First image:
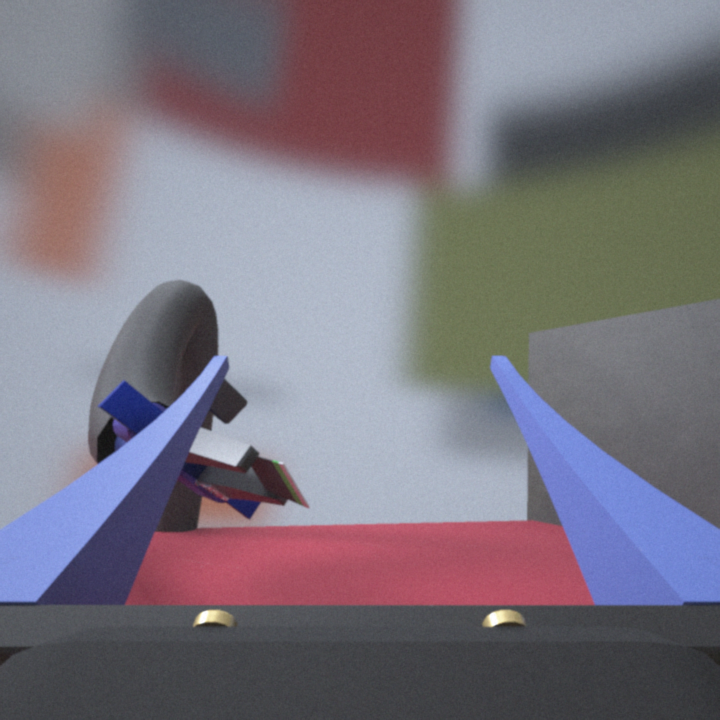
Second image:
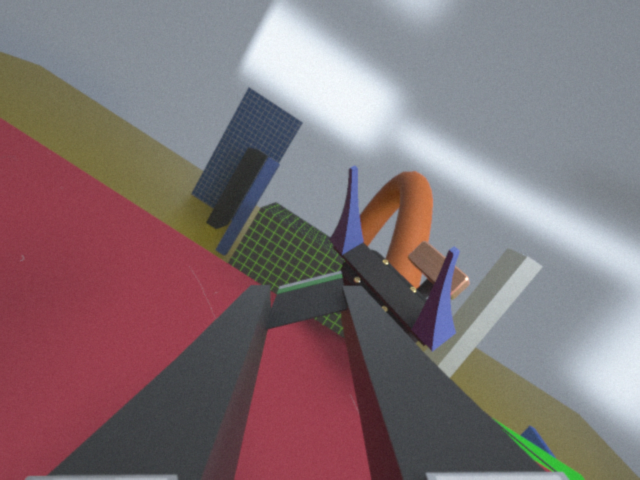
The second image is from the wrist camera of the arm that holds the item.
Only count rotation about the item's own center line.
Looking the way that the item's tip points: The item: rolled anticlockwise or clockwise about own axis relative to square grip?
anticlockwise
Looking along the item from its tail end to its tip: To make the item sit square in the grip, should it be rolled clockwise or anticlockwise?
clockwise
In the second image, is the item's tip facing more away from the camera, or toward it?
away
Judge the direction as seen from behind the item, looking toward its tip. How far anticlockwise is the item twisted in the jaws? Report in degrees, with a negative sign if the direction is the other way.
16
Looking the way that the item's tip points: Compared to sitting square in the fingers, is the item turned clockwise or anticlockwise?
anticlockwise
